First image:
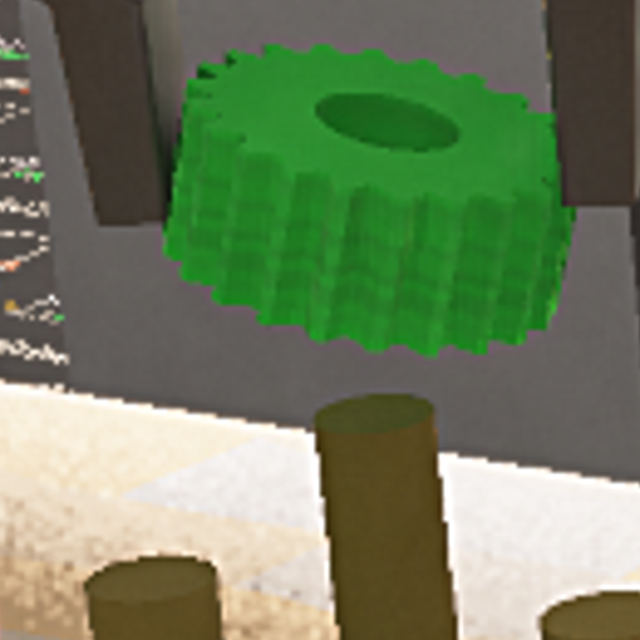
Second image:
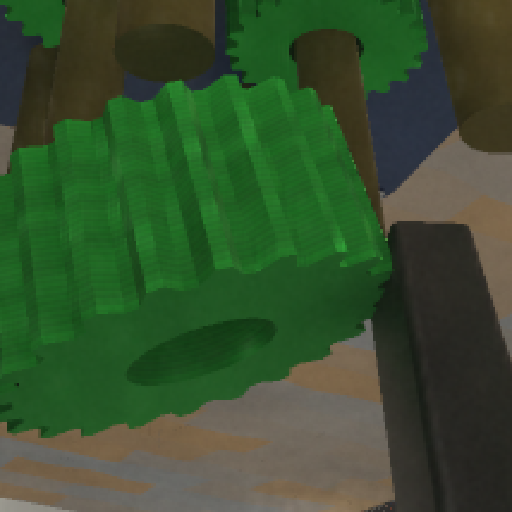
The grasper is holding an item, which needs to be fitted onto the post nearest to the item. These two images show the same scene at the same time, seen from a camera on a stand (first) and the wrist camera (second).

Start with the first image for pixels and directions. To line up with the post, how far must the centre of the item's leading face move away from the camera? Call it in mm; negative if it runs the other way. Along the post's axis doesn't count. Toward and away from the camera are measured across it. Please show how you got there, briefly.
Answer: The first image: leading end at [360, 271], post at [373, 413]
The second image: leading end at [161, 180], post at [164, 54]
Let g be the gap along the axis, d the offset away from the first image's camera, and s the offset to the right in the first image
s ≈ 0.3 mm
In the first image it looks 14.8 mm out along the axis: 0.95 g + 0.32 d = 14.8
In the second image it looks 13.2 mm out along the axis: 0.83 g - 0.54 d - 0.12 s = 13.2
Solving: g = 15.7 mm, d = -0.4 mm
So: +0.4

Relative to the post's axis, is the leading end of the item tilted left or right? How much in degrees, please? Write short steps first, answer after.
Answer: Leading end at [360, 271]
10 mm back along its center line: [376, 182]
If it were straight, that would be at [350, 178]
The difference has a component of 26.1 px right
At about 9.83 px/mm, that's 26.1 / 9.83 = 2.7 mm
Its rear end leans asin(2.7 / 10) = 16° that way, so its leading end points left
So: Left, 16°

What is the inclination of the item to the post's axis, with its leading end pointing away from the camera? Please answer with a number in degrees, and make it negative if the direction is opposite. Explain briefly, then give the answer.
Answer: If it were straight, the item would be seen about 73° from end-on
It's seen about 68° from end-on
Its rear end leans 73 - 68 = 5° toward the camera, so its leading end points away from the camera
So: +5
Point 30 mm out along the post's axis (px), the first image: [342, 138]
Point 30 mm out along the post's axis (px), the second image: [151, 325]
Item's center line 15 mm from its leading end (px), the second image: [197, 332]
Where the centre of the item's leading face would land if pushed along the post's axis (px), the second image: [167, 55]
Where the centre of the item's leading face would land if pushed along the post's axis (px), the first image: [376, 414]

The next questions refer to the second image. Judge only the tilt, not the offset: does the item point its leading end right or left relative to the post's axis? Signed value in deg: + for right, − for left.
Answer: -16

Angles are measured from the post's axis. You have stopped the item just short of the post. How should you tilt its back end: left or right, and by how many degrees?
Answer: Left, 16°
